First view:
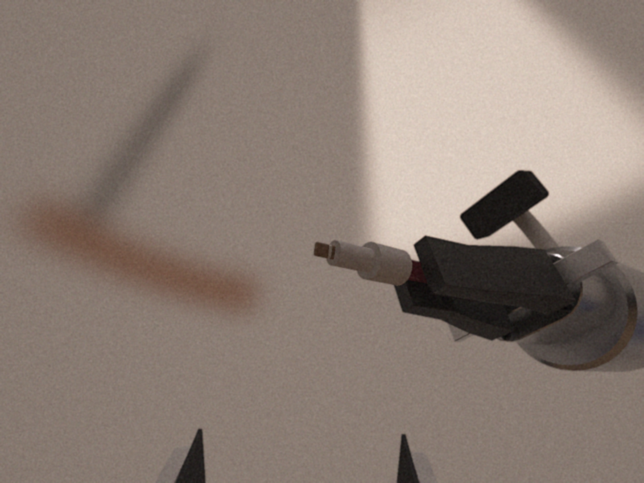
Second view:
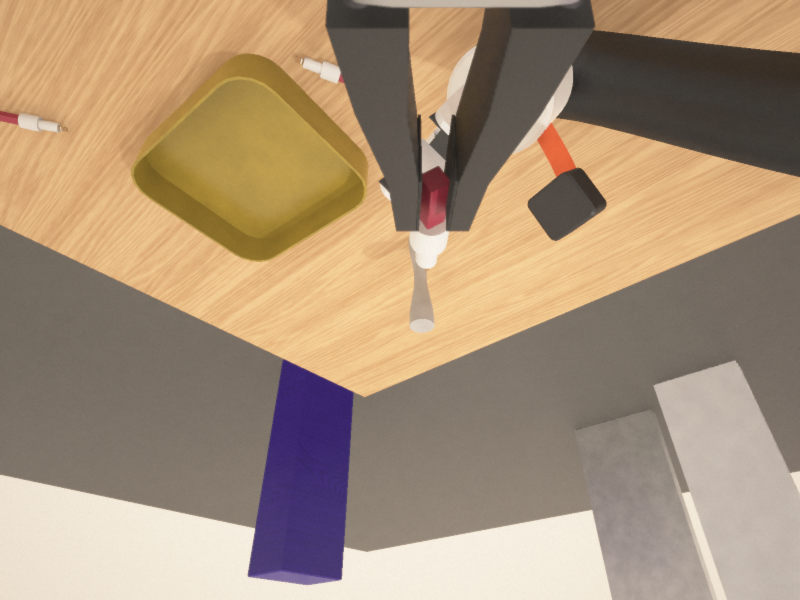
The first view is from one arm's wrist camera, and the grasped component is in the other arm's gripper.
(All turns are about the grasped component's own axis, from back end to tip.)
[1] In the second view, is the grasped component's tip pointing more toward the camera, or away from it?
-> away

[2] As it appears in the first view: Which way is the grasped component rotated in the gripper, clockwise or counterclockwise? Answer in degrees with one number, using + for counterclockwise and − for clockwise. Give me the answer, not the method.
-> -31

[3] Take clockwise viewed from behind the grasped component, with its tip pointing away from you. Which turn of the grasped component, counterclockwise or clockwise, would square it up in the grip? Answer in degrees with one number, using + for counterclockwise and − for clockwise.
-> -31
